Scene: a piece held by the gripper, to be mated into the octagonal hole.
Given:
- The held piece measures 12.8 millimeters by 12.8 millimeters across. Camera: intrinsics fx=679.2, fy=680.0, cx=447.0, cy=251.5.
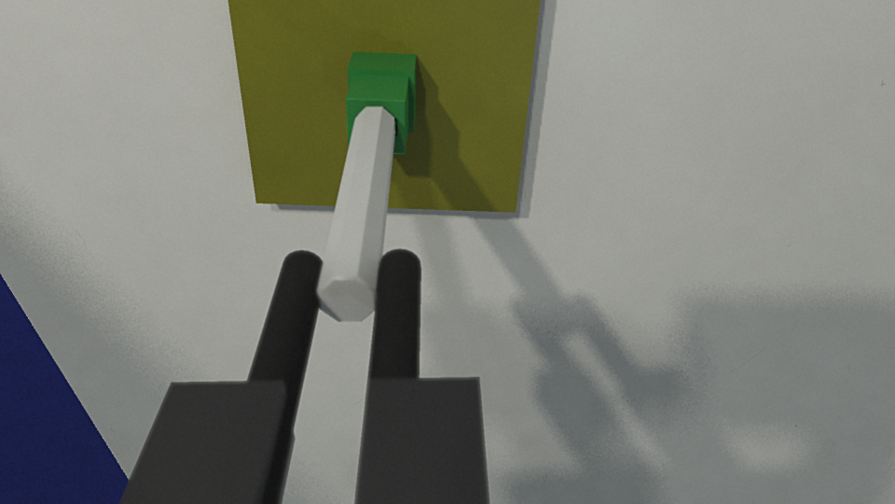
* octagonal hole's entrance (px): (376, 127)
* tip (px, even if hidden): (375, 124)
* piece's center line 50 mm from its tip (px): (363, 201)
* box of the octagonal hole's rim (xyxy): [355, 107, 397, 146]
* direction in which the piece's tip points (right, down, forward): [-0.02, -0.57, 0.82]
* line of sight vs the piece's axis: 24.7°
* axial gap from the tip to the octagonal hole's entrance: 2.0 mm
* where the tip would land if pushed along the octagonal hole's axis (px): (376, 121)

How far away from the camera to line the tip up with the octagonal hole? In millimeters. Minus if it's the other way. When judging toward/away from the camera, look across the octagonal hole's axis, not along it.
1.9
